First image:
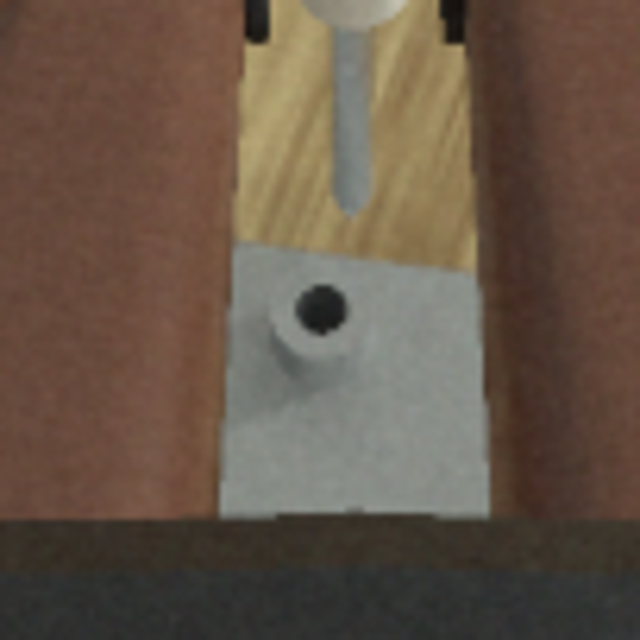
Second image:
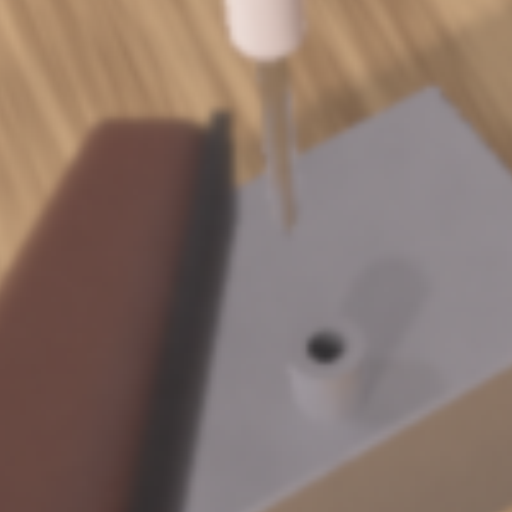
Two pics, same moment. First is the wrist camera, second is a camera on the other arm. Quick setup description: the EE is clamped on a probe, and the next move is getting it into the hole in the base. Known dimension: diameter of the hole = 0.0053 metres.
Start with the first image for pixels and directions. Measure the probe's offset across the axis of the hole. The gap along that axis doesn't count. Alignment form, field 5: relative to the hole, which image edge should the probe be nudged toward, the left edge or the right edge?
Left edge
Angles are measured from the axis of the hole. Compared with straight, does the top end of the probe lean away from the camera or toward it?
away
